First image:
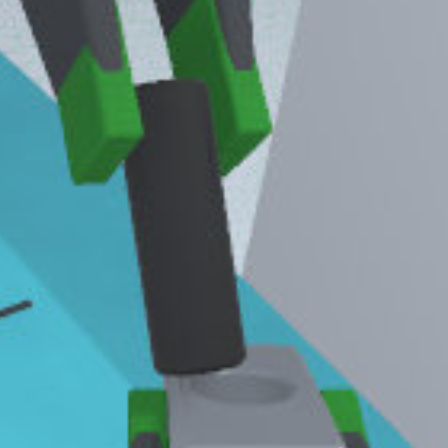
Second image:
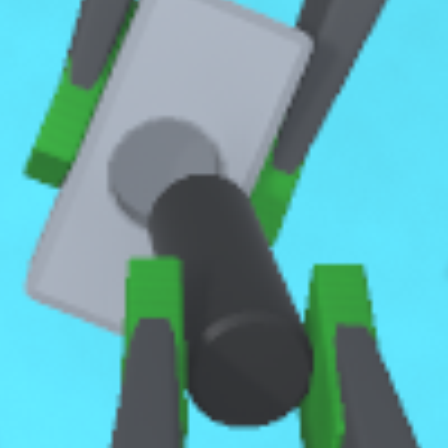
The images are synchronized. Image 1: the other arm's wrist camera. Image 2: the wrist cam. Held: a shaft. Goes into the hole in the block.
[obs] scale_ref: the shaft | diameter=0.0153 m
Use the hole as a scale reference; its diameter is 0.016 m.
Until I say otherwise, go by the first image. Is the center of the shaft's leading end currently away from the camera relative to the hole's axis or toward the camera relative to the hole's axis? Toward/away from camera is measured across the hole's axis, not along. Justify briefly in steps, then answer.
Leading end at (200, 368), hole at (244, 386)
Gap along the axis ≈ 1.8 mm
Pushed straight in, it lands at (200, 378)
Its miss has a component of 6.6 px away from the camera
Scale that way ≈ 2.06 px/mm
Offset = 6.6 / 2.06 = 3.2 mm
=> Away

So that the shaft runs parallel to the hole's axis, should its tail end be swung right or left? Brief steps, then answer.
Leading end at (200, 368)
30 mm back along its center line: (174, 184)
If it were straight, that would be at (204, 185)
The difference has a component of 31.3 px left
At about 6.35 px/mm, that's 31.3 / 6.35 = 4.9 mm
Its tail end leans asin(4.9 / 30) = 9° that way, so its leading end points right
=> Right

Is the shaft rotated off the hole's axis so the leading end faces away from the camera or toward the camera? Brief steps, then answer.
If it were straight, the shaft would be seen about 71° from end-on
It's seen about 82° from end-on
Its tail end leans 82 - 71 = 11° away from the camera, so its leading end points toward the camera
=> Toward

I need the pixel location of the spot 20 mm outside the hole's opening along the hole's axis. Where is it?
(248, 264)

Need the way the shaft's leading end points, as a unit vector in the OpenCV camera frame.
[0.15, 0.97, 0.17]

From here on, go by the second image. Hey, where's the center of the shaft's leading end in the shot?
(200, 221)

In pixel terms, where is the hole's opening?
(167, 177)

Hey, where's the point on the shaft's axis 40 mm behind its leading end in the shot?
(243, 350)

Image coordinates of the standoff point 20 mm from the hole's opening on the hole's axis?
(174, 196)

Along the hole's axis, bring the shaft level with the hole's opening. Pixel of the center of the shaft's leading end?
(200, 219)
